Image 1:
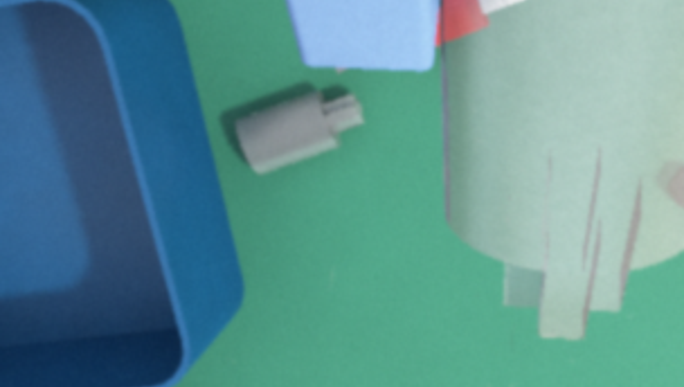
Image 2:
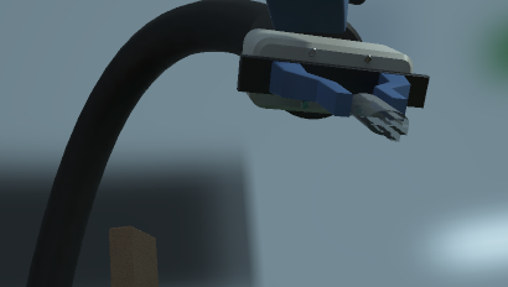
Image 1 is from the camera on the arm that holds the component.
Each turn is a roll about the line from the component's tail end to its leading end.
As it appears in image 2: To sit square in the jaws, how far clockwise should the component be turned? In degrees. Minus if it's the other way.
0.0
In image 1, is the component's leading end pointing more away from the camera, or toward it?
away
